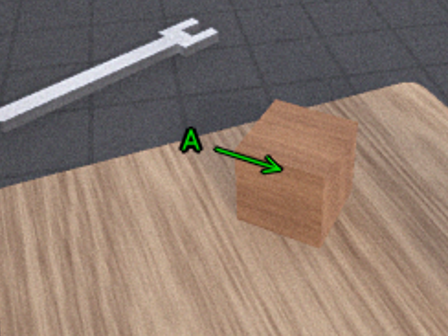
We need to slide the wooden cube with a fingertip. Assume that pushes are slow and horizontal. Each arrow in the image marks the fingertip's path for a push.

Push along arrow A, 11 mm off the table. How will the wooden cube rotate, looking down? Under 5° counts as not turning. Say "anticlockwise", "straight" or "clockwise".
clockwise

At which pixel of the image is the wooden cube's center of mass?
[297, 171]

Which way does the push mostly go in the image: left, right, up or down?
right

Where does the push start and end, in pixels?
From [216, 149] to [279, 169]
